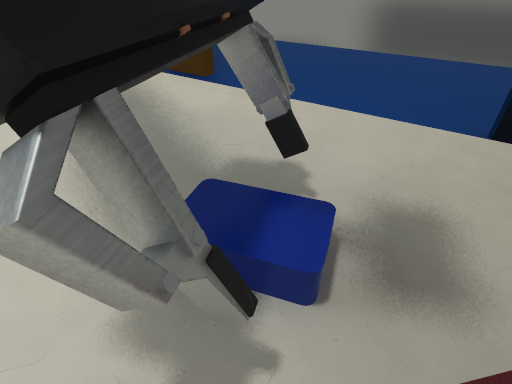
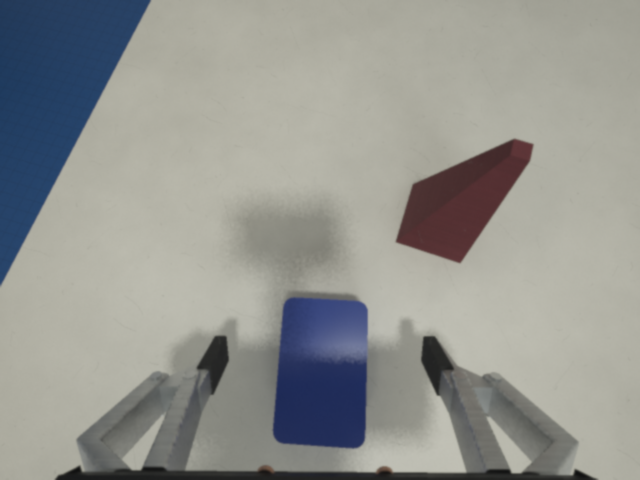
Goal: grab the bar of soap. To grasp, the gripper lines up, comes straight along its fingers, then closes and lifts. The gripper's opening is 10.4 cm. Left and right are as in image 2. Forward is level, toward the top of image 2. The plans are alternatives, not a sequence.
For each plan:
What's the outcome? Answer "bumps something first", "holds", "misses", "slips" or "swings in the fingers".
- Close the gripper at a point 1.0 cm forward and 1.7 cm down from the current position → holds
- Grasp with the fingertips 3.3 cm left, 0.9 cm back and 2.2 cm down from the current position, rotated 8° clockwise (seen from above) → bumps something first
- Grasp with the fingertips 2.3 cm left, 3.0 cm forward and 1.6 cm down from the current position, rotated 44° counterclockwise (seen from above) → slips
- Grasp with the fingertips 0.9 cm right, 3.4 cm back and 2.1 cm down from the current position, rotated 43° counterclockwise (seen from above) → slips
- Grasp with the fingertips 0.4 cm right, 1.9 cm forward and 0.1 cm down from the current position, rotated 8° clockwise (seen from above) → misses
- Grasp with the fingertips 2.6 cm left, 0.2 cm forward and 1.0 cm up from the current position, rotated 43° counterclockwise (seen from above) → misses
